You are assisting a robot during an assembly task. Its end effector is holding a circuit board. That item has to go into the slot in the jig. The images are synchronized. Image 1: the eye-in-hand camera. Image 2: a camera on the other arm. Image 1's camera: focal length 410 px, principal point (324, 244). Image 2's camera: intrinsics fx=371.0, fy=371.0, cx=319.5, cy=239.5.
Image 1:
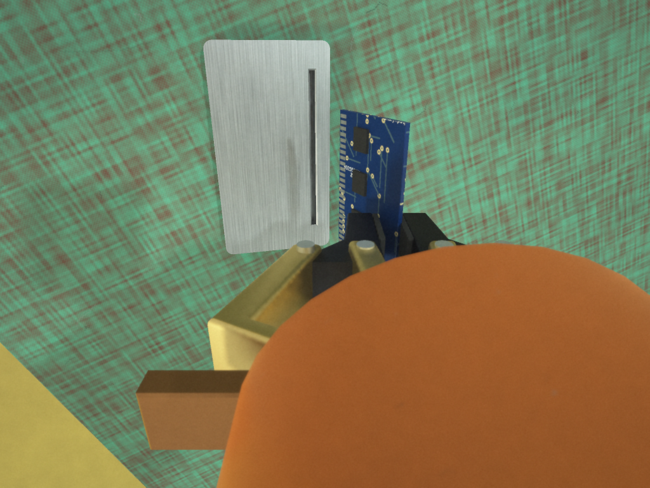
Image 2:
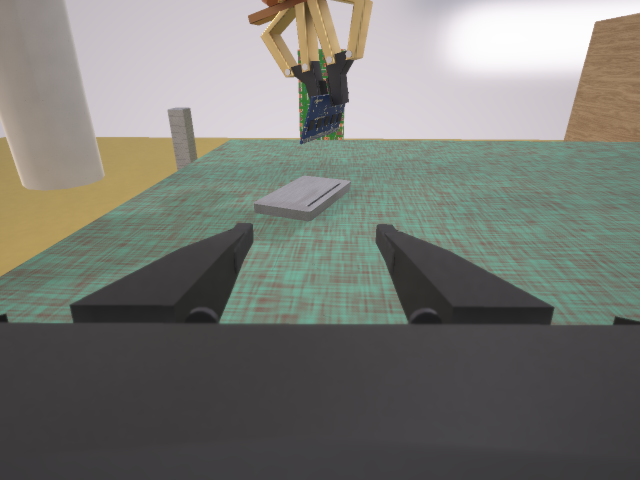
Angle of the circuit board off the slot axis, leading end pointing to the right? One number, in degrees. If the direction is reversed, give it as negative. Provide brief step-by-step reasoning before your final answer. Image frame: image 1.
Leading end at (340, 209)
30 mm back along its center line: (390, 238)
If it were straight, that would be at (365, 242)
The difference has a component of 26.5 px to the right
At about 3.03 px/mm, that's 26.5 / 3.03 = 8.7 mm
Its back end leans asin(8.7 / 30) = 17° that way, so its leading end points to the left
Answer: -17
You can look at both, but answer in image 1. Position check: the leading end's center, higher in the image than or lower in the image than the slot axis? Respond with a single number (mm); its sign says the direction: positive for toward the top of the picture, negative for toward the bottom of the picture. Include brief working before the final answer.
Leading end at (340, 209), slot at (313, 153)
Gap along the axis ≈ 50.2 mm
Pushed straight in, it lands at (313, 174)
Its miss has a component of 20.4 px toward the bottom of the picture
Scale that way ≈ 2.07 px/mm
Offset = 20.4 / 2.07 = 9.9 mm
Answer: -9.9
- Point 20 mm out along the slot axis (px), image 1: (322, 164)
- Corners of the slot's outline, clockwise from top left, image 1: (309, 71), (314, 71), (316, 223), (311, 223)
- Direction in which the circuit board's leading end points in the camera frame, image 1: [-0.50, -0.37, 0.78]
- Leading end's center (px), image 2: (320, 136)
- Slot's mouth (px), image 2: (325, 193)
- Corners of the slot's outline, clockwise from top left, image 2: (306, 205), (338, 182), (340, 183), (309, 205)
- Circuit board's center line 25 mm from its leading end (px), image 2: (329, 105)
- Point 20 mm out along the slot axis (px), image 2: (325, 171)
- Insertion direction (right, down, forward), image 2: [0.00, 0.91, 0.42]
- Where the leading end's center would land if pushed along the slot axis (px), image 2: (320, 196)
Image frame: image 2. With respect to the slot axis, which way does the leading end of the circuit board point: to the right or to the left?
Left
